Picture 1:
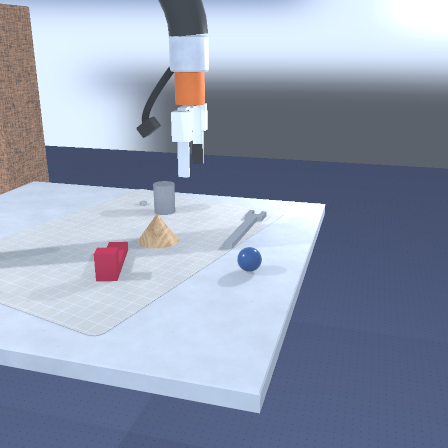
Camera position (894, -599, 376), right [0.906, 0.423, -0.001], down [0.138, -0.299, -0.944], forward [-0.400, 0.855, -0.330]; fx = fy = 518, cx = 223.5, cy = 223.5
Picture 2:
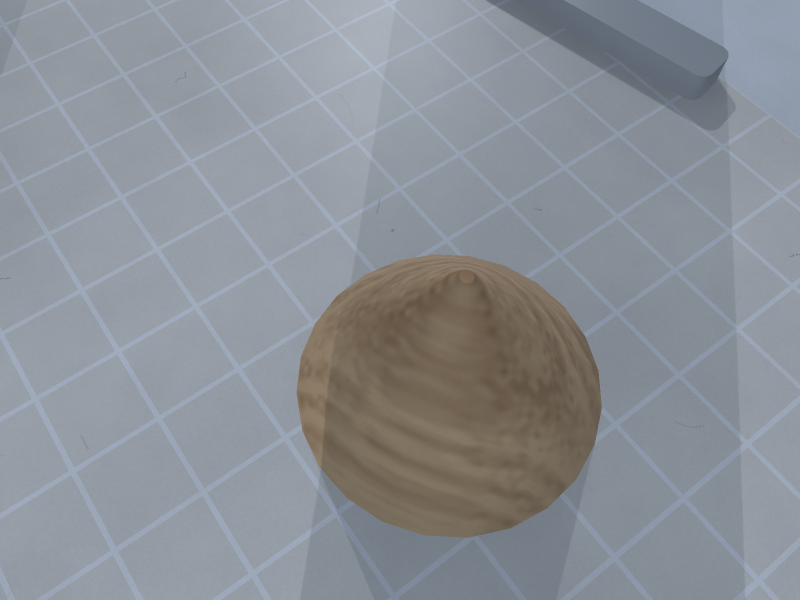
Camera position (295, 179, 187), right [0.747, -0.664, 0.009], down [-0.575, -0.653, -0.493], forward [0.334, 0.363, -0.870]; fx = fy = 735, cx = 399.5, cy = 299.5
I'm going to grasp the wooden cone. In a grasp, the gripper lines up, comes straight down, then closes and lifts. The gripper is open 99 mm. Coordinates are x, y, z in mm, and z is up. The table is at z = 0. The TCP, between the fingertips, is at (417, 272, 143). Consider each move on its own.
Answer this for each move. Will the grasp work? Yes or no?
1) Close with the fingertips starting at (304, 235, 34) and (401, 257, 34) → No
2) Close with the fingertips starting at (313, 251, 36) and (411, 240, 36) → No
